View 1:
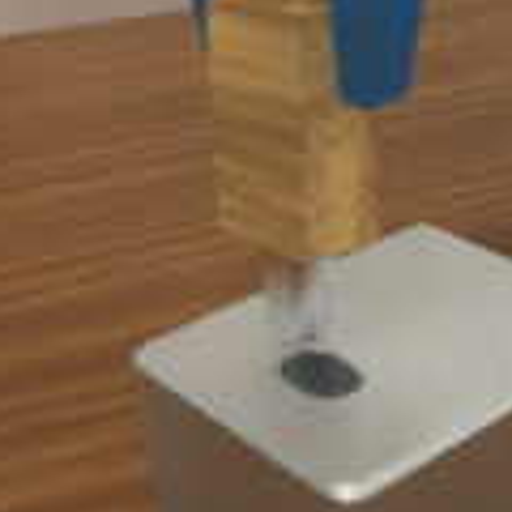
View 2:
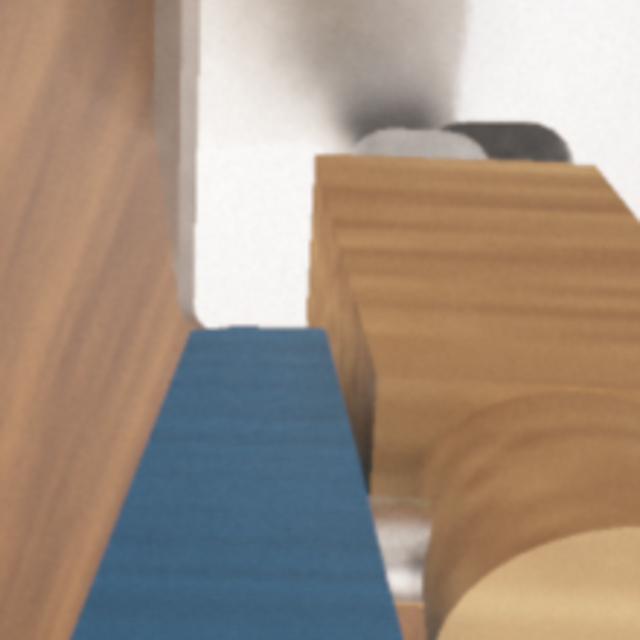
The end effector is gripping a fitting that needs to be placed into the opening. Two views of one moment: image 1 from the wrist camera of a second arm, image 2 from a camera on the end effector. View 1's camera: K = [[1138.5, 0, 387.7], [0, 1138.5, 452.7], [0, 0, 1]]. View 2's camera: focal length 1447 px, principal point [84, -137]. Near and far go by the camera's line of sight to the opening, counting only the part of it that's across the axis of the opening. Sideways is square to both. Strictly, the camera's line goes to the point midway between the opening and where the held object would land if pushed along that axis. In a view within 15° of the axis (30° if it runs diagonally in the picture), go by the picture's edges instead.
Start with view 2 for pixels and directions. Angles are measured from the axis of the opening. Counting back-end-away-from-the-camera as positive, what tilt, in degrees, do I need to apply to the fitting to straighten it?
8 degrees
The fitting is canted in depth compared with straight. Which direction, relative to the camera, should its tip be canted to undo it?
Toward the camera
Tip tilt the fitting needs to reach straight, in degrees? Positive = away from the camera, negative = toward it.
-8°
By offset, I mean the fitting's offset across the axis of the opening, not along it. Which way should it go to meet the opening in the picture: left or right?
Right
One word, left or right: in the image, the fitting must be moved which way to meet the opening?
right
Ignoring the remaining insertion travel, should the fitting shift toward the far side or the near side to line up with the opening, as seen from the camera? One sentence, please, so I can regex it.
It should shift toward the far side.
